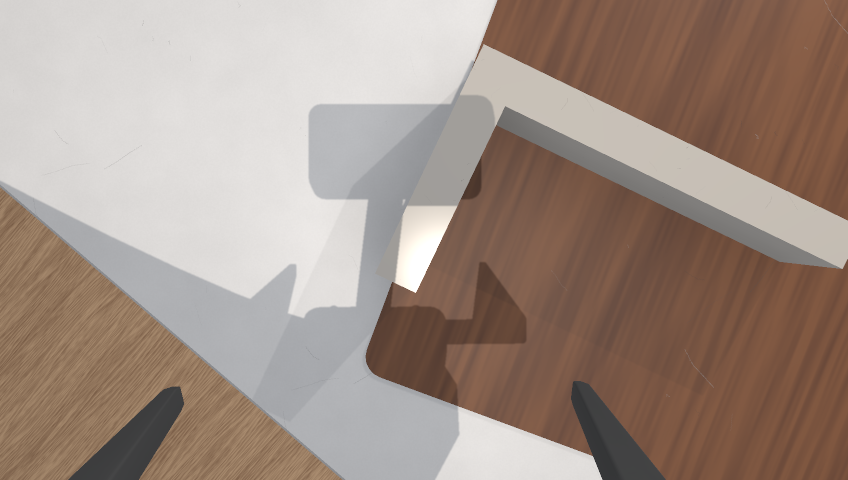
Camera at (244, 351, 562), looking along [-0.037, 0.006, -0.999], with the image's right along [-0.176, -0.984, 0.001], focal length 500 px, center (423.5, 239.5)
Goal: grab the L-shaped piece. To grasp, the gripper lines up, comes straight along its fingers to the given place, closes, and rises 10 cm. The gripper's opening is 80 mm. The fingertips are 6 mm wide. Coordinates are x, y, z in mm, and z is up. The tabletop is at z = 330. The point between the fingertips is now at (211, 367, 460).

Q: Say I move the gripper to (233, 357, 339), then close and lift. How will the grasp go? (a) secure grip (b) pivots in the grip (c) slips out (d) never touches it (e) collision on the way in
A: b

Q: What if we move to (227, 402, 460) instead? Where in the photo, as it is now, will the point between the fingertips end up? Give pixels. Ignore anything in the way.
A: (195, 348)

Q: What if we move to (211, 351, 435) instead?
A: (448, 347)
